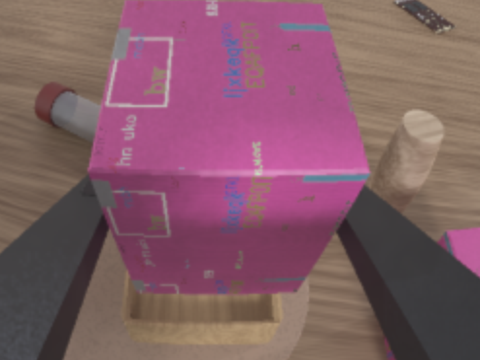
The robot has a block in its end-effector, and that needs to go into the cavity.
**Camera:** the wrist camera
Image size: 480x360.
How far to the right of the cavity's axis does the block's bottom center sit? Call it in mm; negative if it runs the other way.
+4
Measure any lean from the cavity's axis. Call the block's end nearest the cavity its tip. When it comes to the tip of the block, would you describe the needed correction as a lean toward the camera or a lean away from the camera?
Toward
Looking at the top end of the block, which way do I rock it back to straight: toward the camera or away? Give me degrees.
Away from the camera, 7°
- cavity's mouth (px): (202, 257)
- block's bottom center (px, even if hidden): (216, 224)
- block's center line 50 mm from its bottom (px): (223, 132)
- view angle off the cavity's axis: 28°
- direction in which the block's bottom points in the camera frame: [-0.02, 0.69, 0.72]
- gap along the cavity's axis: 24 mm
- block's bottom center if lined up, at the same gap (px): (203, 223)
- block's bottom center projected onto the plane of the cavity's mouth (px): (213, 259)
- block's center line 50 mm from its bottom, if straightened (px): (225, 113)
